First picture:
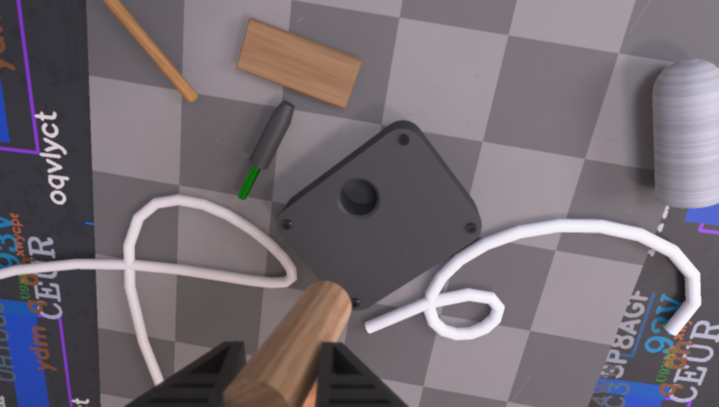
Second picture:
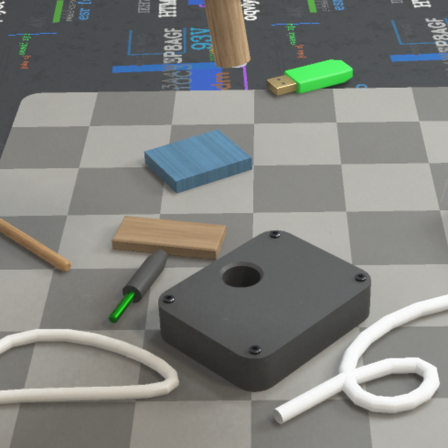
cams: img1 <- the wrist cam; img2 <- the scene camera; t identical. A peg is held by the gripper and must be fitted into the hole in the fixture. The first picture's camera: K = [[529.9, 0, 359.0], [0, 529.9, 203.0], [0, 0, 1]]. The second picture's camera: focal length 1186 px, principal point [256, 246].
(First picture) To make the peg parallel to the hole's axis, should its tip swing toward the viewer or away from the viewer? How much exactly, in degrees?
6° toward
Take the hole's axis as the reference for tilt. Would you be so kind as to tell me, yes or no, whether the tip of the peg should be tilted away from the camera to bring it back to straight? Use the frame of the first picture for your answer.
No
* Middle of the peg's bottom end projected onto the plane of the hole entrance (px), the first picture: [358, 185]
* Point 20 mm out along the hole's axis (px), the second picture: [240, 232]
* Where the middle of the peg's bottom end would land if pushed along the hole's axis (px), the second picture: [239, 266]
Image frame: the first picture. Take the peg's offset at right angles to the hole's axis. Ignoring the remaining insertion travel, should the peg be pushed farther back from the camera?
Yes.
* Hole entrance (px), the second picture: [241, 274]
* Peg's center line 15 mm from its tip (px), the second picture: [225, 21]
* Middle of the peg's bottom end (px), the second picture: [232, 61]
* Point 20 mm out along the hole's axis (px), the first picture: [353, 217]
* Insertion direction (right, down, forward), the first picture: [0.09, -0.35, 0.93]
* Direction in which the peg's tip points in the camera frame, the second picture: [0.16, 0.87, 0.46]
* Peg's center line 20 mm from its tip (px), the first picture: [300, 344]
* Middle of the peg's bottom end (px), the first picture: [326, 305]
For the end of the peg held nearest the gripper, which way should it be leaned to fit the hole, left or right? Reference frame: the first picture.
right
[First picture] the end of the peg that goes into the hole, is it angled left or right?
right
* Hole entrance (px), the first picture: [358, 199]
